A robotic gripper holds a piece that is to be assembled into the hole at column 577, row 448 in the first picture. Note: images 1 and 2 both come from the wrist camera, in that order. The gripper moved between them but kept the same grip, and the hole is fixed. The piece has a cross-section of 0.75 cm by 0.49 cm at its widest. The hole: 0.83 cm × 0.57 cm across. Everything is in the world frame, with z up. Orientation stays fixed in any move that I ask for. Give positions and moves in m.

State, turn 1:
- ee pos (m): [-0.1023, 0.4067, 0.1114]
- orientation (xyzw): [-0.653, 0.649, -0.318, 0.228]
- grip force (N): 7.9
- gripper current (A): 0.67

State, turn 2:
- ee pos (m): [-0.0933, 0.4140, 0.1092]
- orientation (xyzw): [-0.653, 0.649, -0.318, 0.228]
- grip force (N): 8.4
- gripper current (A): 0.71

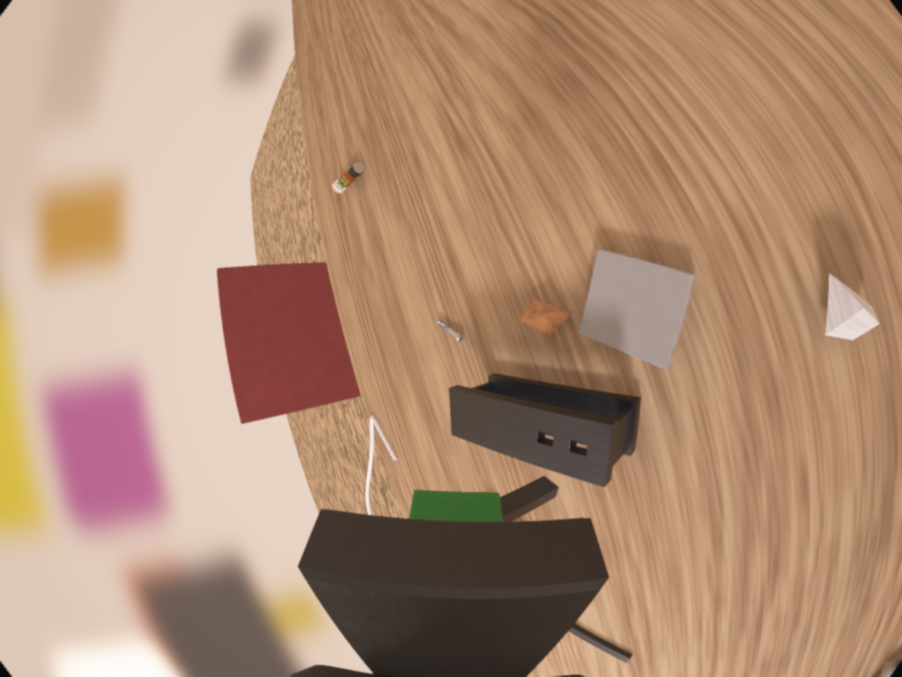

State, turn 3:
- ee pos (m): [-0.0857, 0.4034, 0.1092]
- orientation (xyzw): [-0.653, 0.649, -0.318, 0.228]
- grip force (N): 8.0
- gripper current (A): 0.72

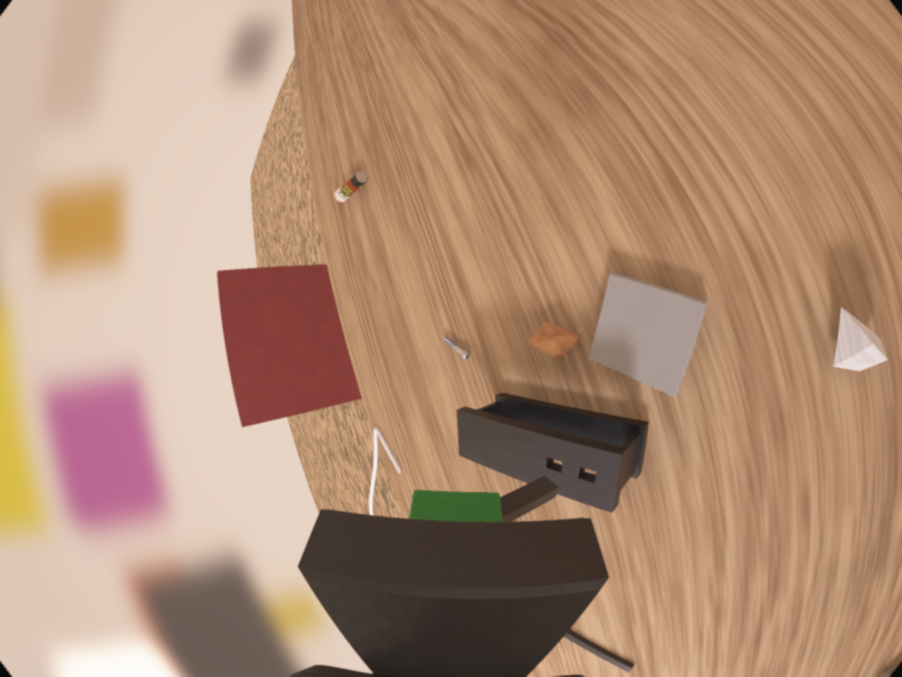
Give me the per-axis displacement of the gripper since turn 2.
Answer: [0.0076, -0.0106, 0.0000]

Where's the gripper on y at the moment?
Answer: 0.4034 m
